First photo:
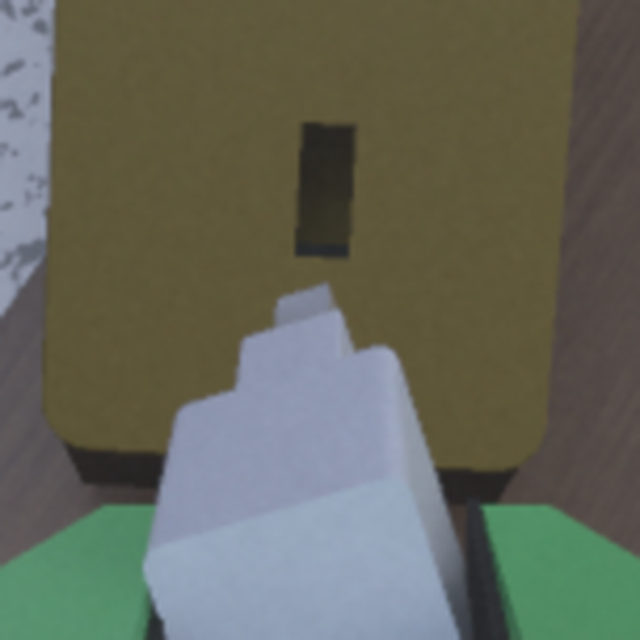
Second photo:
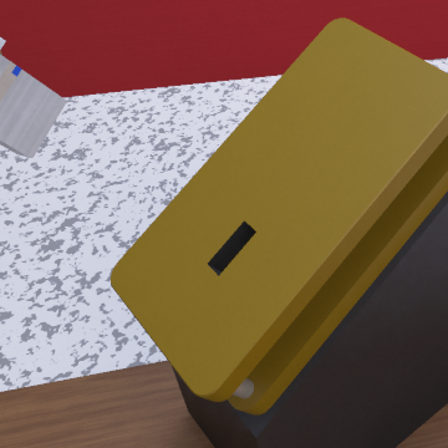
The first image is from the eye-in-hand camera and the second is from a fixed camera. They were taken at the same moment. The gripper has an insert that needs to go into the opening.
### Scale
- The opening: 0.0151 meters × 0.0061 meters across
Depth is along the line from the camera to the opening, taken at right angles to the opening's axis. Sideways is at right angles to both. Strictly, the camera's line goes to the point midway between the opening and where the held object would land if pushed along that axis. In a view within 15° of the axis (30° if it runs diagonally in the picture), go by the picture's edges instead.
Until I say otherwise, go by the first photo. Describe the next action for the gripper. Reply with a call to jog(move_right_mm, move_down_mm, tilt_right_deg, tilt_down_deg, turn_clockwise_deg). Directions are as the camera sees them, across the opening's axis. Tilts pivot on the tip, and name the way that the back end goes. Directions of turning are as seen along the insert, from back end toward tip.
jog(-0.4, 0.0, 0, 0, 21)
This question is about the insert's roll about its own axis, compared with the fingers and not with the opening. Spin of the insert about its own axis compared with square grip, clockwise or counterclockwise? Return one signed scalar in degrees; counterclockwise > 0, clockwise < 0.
+18
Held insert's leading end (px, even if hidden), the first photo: (328, 365)
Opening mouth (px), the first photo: (325, 191)
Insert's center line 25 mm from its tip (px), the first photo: (327, 470)
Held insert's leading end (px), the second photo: (44, 128)
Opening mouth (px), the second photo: (231, 247)
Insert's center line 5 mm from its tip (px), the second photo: (23, 115)
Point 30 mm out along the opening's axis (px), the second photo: (158, 201)
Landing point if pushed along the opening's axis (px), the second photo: (232, 248)
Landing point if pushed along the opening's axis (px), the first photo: (328, 191)
